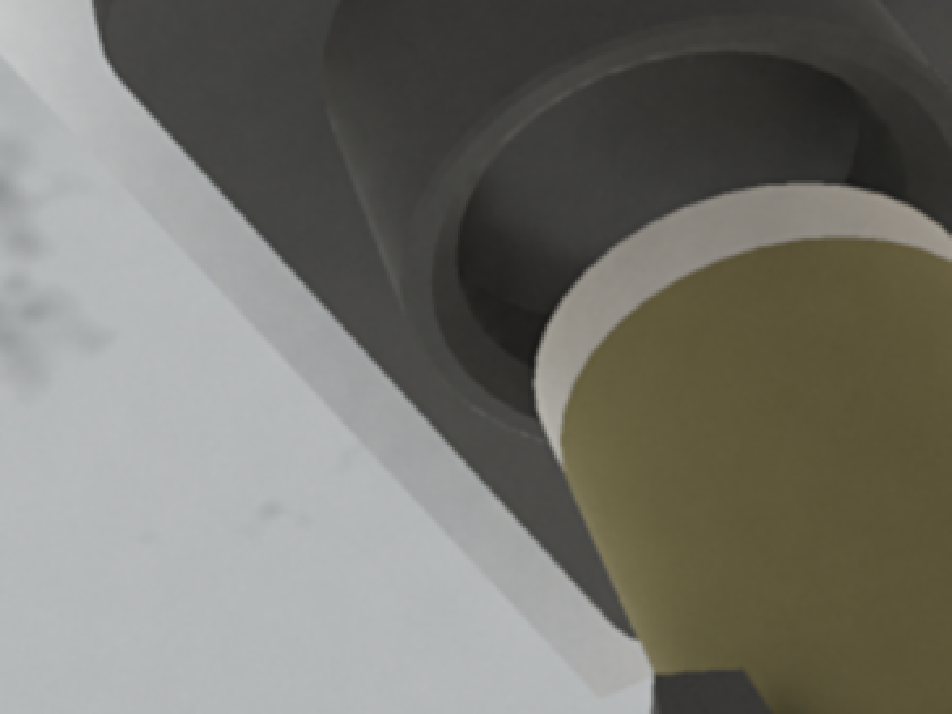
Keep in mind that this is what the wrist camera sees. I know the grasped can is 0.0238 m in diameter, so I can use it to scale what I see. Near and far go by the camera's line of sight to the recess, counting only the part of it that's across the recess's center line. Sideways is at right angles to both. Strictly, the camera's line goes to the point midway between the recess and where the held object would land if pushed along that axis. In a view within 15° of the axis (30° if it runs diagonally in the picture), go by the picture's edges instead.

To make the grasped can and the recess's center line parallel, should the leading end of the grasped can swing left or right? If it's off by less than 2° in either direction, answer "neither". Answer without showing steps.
neither

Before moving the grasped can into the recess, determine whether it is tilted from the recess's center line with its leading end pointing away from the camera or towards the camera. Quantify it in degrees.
1.3° away

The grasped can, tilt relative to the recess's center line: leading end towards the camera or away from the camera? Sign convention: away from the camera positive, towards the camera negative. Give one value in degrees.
1.3

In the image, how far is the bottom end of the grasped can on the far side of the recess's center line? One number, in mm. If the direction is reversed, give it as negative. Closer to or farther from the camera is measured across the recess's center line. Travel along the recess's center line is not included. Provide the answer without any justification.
1.4

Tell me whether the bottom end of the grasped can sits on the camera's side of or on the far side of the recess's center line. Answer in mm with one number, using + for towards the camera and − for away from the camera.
-1.4

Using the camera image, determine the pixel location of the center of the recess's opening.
[691, 252]

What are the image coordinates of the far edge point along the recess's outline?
[770, 389]

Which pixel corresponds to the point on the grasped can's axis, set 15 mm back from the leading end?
[862, 537]

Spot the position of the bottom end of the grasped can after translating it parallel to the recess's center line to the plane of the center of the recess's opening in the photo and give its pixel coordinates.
[703, 266]

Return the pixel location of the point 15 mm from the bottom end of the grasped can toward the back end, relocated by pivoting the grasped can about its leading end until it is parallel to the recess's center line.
[862, 542]
